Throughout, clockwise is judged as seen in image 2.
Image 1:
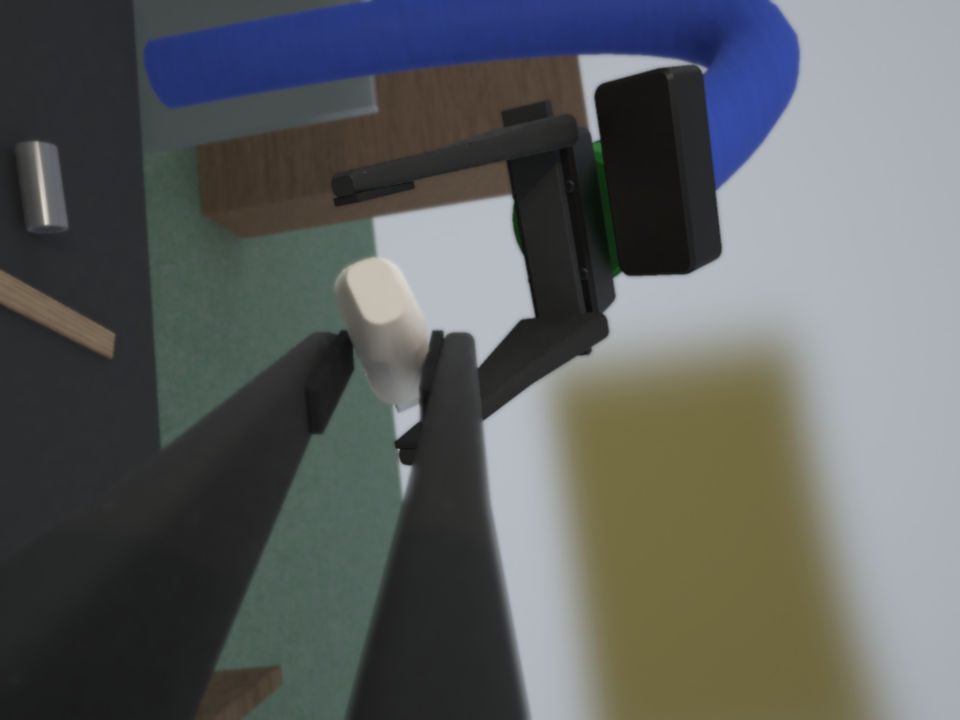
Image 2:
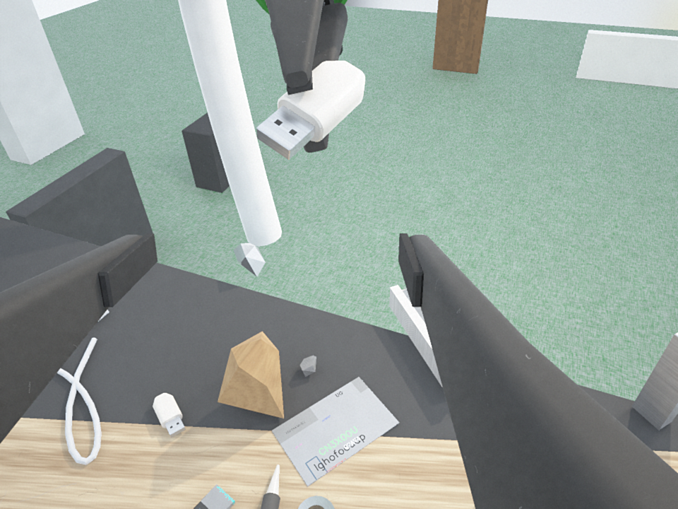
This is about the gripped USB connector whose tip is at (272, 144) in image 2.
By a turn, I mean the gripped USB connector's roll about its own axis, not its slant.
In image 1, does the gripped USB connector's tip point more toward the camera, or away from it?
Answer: away
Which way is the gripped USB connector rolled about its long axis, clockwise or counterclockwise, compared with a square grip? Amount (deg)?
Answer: clockwise, 26°
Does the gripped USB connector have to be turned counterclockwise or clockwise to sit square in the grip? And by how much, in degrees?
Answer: counterclockwise, 26°
